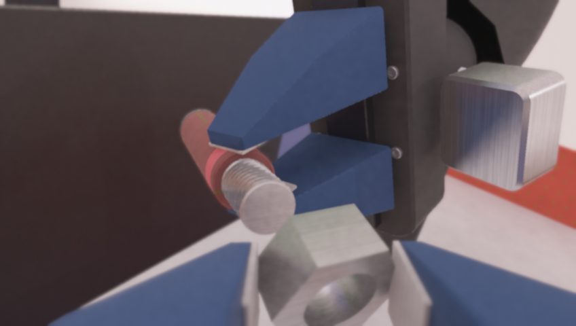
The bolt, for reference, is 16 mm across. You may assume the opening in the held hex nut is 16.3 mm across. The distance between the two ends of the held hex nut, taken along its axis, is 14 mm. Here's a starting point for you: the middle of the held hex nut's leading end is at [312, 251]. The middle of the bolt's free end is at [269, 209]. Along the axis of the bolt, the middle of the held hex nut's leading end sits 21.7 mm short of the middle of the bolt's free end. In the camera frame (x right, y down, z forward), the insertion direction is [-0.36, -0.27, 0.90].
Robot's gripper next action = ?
Tilt the held hex nut's tail end 2.6° left and 20.3° up in the image, pivoting on its leading end. Move the held hex nut 2.9 mm left and 2.0 mm up in the image. Then push it straight on.
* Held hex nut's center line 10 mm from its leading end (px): [332, 287]
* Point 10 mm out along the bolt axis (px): [282, 224]
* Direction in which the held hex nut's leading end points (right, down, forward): [-0.37, -0.58, 0.73]
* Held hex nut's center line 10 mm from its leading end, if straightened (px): [332, 274]
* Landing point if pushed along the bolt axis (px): [279, 214]
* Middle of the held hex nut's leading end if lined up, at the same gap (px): [300, 245]
